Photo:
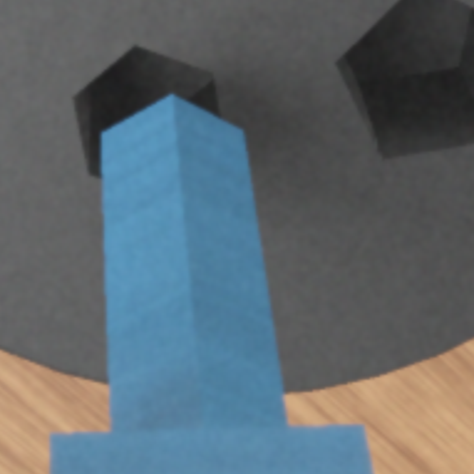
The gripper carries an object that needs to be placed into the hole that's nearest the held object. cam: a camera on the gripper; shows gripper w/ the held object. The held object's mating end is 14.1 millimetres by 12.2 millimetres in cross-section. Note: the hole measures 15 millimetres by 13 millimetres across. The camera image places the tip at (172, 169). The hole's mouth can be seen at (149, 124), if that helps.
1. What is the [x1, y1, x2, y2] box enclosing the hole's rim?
[74, 48, 224, 197]
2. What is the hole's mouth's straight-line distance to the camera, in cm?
18.5 cm
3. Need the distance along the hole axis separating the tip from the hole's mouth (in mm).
11.2 mm
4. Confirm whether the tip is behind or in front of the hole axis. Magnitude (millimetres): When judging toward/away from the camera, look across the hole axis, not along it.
Behind, 0.3 mm
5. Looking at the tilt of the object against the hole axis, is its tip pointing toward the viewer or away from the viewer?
Toward
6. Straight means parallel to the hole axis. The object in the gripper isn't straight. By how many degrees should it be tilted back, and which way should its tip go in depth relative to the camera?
7°, tip away from the camera
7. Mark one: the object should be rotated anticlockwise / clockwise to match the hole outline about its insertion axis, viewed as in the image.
anticlockwise
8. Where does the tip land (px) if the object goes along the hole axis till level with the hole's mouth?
(170, 126)
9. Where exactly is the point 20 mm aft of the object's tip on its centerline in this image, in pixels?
(183, 288)
